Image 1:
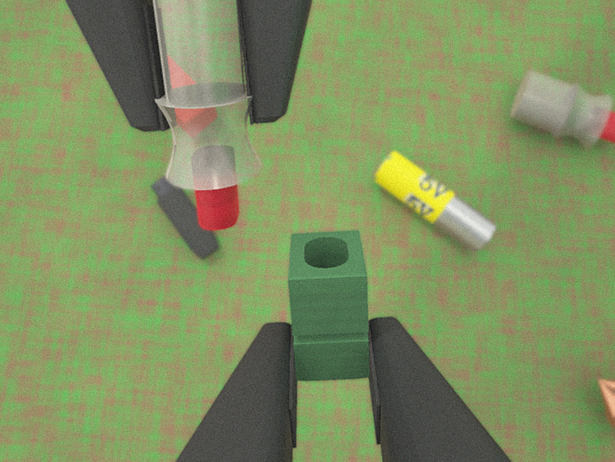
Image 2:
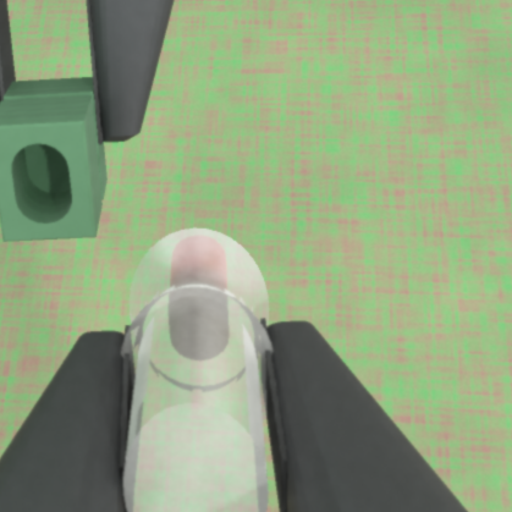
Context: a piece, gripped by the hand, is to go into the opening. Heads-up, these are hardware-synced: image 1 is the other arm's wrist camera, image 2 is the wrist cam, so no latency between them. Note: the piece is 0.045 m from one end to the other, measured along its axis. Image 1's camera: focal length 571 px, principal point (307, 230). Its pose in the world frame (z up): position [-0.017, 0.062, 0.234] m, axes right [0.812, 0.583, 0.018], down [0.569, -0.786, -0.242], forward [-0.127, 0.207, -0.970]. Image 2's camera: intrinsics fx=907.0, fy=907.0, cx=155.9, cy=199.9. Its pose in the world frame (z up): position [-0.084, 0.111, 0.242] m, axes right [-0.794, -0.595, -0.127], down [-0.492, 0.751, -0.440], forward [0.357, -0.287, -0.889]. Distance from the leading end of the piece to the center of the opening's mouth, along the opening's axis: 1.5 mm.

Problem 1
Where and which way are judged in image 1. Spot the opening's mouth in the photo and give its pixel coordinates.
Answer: (326, 251)

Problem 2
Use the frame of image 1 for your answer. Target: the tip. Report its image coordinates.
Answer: (219, 219)

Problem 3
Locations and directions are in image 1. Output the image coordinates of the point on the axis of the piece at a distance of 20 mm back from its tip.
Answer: (209, 122)

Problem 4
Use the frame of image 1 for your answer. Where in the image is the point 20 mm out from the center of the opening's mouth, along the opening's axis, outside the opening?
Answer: (320, 146)

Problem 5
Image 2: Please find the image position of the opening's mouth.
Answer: (42, 184)

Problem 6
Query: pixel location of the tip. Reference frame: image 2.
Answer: (199, 269)

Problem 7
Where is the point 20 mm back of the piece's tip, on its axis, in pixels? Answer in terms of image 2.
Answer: (198, 349)

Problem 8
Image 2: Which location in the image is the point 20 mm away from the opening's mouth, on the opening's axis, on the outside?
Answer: (18, 249)

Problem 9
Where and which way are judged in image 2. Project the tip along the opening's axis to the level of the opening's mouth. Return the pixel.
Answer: (199, 265)

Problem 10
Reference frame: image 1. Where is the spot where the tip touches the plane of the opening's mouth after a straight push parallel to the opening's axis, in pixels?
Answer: (220, 225)

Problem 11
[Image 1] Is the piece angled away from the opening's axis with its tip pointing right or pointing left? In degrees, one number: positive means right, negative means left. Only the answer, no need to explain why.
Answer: -2

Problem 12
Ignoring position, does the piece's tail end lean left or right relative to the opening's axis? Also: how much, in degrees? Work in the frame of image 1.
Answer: 2° right

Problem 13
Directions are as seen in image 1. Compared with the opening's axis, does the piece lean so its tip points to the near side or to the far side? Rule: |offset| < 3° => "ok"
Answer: ok

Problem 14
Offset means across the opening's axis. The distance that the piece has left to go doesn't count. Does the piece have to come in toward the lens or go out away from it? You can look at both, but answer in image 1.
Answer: in

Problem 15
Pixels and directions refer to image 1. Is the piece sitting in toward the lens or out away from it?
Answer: out

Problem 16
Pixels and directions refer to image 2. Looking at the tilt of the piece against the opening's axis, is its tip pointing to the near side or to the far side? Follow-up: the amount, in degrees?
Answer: 1° to the near side
